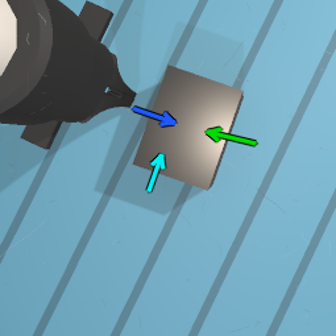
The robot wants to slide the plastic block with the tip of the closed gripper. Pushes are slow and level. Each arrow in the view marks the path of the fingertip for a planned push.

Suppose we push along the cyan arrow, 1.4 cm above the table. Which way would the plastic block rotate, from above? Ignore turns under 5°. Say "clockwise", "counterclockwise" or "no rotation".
clockwise
